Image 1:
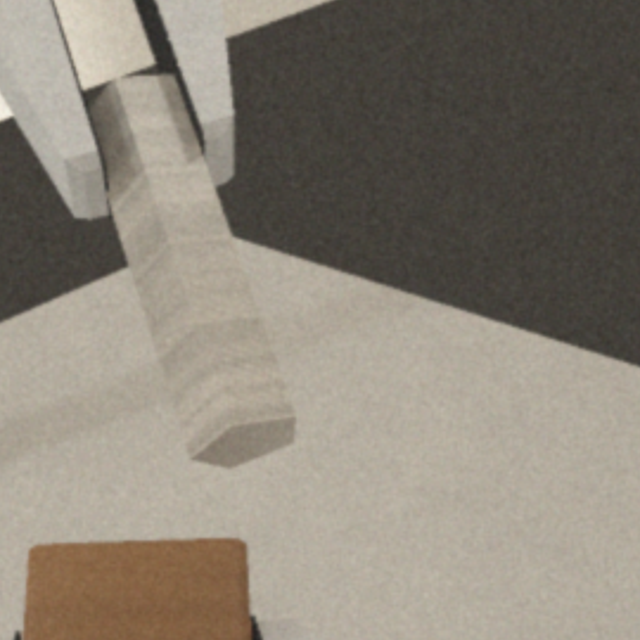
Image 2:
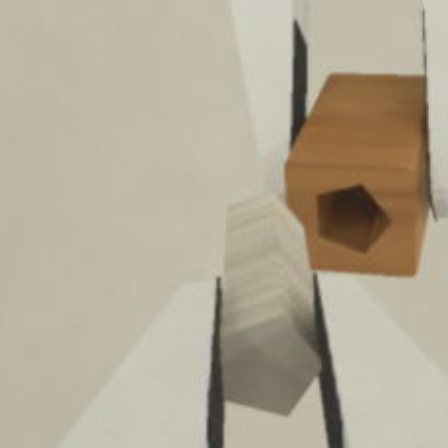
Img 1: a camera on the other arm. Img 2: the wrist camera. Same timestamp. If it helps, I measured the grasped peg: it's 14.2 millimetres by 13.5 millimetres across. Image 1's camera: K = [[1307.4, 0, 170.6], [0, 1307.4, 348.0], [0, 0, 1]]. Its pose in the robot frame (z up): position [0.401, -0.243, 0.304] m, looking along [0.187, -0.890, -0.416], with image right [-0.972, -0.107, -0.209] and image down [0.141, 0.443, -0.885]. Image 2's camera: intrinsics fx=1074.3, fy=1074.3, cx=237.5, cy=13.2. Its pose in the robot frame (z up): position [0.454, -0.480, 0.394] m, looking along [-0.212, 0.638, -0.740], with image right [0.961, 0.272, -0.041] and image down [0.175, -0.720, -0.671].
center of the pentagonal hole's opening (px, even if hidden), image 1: [144, 586]
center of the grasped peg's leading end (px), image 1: [248, 443]
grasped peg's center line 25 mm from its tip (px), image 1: [191, 274]
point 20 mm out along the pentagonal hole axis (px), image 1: [145, 445]
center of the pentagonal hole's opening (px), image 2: [350, 219]
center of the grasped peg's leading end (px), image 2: [261, 228]
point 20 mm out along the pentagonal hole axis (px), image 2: [331, 275]
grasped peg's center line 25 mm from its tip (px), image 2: [264, 282]
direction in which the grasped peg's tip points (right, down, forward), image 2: [0.01, -0.14, 0.99]
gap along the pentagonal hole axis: 15.9 mm
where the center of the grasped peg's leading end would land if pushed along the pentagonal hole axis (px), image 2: [281, 187]
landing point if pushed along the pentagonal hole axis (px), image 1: [253, 559]
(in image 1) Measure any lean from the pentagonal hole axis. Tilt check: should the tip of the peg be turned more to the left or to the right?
left
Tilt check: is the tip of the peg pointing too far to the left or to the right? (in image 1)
right
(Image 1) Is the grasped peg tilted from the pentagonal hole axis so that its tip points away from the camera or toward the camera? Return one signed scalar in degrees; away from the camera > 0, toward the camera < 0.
+10
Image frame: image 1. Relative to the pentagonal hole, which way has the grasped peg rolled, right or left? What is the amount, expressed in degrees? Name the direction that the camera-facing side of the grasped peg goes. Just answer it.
0 degrees
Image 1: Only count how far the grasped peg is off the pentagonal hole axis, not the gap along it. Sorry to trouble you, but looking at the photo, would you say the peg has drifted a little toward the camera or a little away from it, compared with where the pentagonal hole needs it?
toward
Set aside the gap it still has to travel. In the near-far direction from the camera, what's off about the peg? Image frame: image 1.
It's too near the camera.
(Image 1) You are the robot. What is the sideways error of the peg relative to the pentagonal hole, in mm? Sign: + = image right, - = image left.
+13.0 mm
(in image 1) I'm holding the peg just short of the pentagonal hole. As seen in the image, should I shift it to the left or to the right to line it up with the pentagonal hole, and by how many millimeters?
To the left, 13.0 mm
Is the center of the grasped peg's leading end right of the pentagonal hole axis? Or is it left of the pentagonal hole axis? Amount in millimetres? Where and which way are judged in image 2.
left, 14.6 mm
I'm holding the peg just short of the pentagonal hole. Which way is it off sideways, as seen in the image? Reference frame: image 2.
Left.
